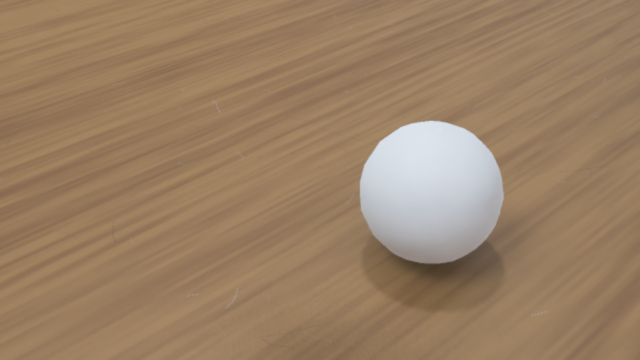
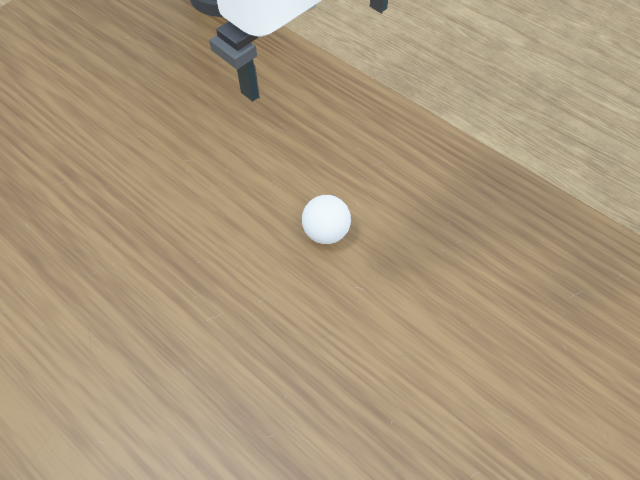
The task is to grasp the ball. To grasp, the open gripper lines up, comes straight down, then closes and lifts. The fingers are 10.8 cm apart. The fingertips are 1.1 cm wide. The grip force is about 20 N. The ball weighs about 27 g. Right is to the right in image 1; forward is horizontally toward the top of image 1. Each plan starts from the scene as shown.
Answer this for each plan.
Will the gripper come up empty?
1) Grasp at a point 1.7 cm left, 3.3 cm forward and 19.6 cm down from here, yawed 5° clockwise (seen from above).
Yes.
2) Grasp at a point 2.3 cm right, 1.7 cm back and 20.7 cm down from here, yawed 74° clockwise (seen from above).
Yes.
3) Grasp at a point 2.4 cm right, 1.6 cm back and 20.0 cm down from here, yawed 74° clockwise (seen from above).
Yes.
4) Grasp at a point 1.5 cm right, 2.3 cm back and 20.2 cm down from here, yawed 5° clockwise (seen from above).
No.
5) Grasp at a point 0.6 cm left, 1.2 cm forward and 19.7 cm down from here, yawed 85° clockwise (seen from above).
Yes.
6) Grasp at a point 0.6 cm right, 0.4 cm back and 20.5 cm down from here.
No.
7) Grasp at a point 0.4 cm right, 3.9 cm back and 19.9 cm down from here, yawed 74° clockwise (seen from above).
Yes.
